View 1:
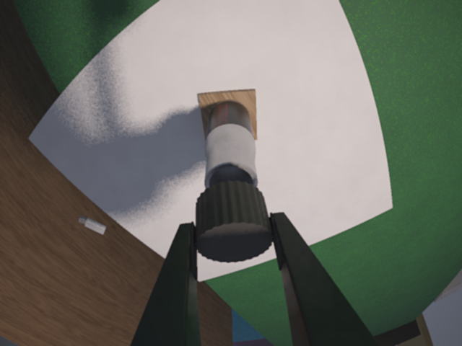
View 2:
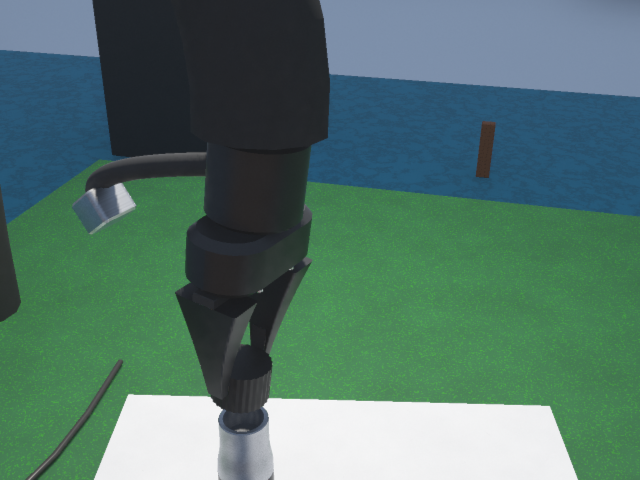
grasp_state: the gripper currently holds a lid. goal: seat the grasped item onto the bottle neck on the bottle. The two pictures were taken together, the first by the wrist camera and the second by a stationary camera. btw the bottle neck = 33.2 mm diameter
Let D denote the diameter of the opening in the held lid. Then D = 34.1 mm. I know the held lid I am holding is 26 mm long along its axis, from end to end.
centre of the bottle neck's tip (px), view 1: [231, 184]
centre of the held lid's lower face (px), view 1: [230, 205]
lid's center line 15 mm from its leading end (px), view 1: [232, 227]
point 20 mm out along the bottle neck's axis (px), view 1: [231, 208]
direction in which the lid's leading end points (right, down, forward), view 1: [-0.09, -0.68, 0.73]
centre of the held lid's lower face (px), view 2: [239, 393]
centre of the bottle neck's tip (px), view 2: [243, 417]
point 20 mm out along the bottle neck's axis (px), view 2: [242, 393]
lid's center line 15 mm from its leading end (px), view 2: [241, 374]
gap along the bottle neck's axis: 19.5 mm
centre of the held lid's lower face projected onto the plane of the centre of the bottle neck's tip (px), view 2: [240, 417]
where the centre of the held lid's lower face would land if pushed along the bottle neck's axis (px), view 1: [229, 182]
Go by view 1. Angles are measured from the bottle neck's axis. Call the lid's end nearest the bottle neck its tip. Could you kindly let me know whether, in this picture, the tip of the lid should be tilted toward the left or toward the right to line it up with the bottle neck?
The tip should be tilted toward the right.
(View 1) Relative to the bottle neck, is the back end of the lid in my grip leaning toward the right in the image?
Yes
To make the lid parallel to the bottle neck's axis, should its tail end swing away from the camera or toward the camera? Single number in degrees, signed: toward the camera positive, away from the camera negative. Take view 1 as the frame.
4.8
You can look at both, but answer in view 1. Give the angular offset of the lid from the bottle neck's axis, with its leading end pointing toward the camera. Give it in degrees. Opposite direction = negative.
4.8
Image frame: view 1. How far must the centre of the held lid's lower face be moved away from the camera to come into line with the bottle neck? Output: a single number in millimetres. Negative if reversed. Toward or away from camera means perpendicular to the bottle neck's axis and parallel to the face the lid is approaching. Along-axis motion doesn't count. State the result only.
1.6
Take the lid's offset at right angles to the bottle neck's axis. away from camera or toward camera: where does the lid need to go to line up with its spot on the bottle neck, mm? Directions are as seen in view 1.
away from camera, 1.6 mm
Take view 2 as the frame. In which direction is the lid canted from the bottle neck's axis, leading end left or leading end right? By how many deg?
6.3° left
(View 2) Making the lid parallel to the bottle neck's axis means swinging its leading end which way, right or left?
right
